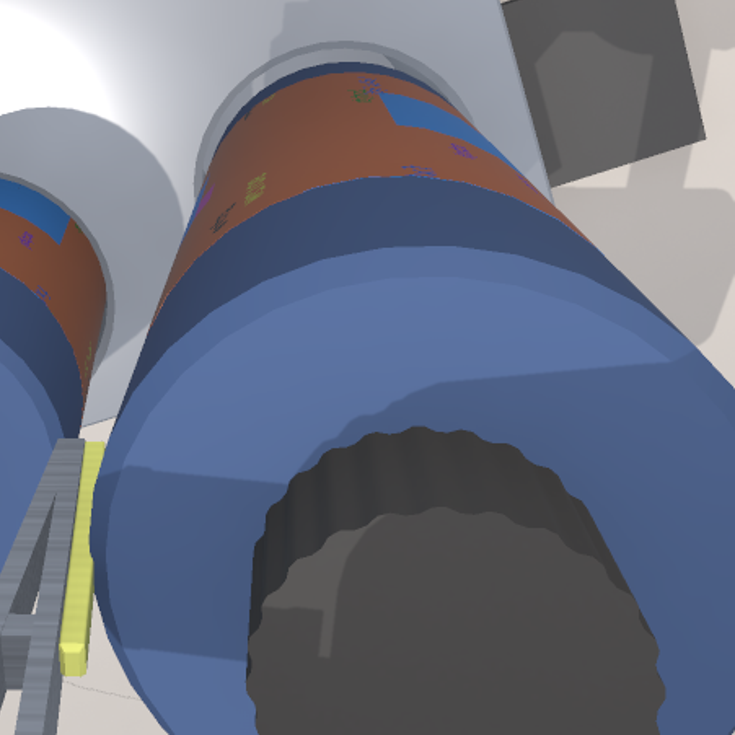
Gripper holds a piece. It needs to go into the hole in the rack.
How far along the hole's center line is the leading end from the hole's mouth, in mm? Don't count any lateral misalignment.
8.2 mm
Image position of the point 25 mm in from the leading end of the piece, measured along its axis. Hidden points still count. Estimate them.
(351, 229)
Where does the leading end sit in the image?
(344, 197)
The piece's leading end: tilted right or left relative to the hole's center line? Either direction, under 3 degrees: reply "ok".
right
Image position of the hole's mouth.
(338, 186)
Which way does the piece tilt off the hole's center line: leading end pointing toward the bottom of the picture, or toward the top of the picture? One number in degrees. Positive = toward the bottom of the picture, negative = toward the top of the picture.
0.5
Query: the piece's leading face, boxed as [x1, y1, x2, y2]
[216, 70, 476, 317]
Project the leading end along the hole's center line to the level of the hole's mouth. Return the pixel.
(338, 187)
